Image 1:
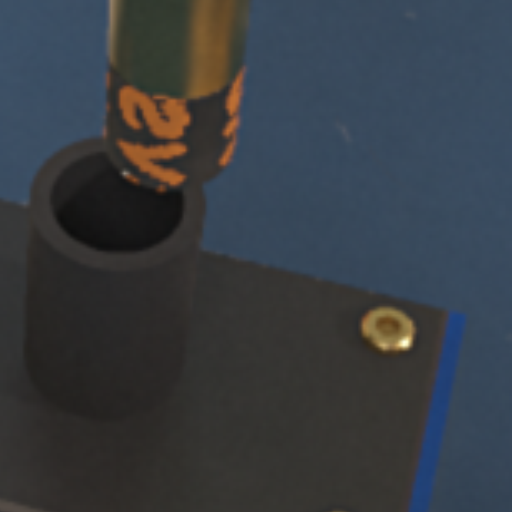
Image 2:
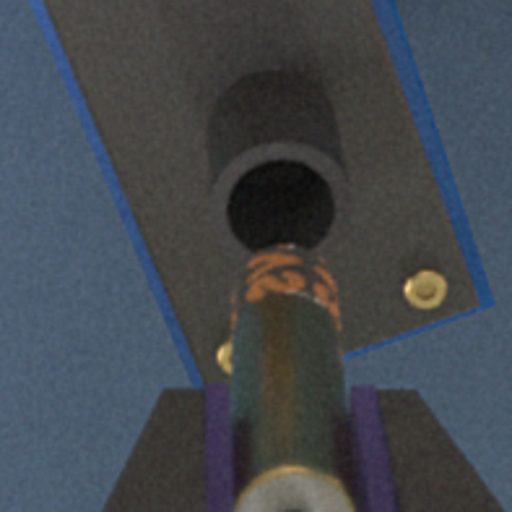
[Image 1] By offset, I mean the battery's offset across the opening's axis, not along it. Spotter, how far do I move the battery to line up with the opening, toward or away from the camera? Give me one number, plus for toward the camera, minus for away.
-2.3 mm

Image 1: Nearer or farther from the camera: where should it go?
farther

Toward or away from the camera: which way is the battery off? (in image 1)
Toward the camera

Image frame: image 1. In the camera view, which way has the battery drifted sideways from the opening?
To the right

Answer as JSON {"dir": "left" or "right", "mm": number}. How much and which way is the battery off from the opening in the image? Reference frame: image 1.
{"dir": "right", "mm": 3.8}

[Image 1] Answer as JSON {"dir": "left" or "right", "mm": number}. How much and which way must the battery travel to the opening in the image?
{"dir": "left", "mm": 3.8}
